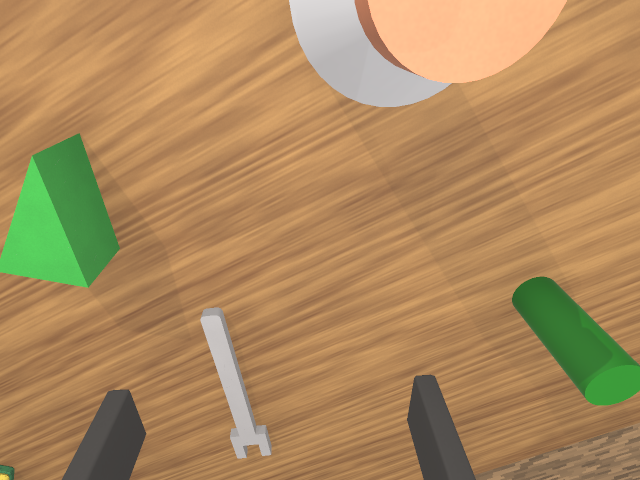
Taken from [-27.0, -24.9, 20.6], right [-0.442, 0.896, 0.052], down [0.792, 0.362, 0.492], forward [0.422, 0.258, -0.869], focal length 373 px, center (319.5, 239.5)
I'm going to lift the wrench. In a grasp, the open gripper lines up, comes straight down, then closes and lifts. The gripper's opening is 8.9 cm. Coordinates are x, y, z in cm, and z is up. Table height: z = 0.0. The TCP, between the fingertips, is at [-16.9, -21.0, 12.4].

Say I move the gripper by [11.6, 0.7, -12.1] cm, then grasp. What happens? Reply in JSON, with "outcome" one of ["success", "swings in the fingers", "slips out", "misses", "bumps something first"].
{"outcome": "success"}

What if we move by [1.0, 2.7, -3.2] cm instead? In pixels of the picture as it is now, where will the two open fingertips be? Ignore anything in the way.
[224, 373] and [428, 363]

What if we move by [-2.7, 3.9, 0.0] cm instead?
[281, 389] and [548, 376]
